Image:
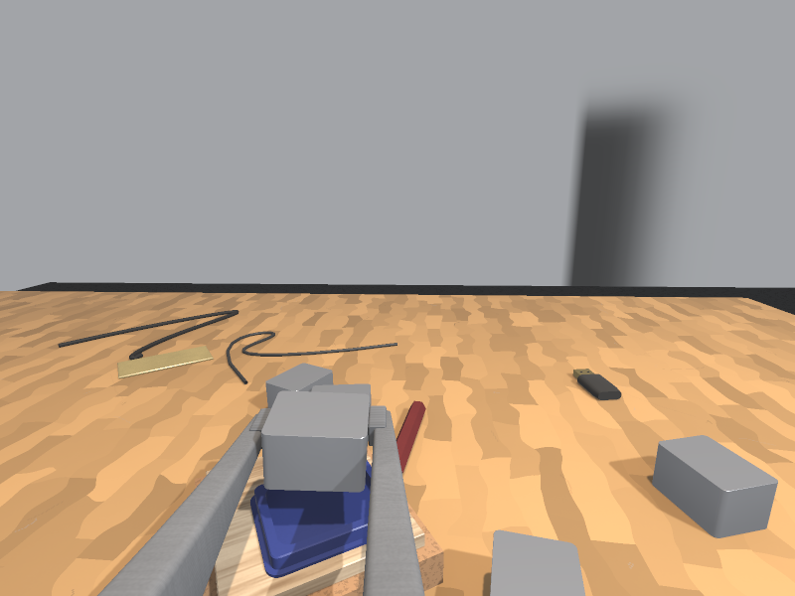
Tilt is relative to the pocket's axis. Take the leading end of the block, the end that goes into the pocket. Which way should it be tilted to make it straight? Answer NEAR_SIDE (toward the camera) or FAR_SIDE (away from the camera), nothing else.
NEAR_SIDE
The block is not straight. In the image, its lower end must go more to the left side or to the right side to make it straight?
right
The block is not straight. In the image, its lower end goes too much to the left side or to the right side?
left
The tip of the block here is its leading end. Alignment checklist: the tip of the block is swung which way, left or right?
left
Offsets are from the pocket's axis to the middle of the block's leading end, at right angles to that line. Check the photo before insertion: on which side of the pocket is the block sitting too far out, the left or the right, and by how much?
The left, 1.2 mm
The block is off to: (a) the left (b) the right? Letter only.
a
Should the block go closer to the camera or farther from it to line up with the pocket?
Closer
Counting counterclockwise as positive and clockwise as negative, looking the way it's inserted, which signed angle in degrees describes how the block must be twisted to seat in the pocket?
25°
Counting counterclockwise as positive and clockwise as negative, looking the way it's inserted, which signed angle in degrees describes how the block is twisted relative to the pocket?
-25°
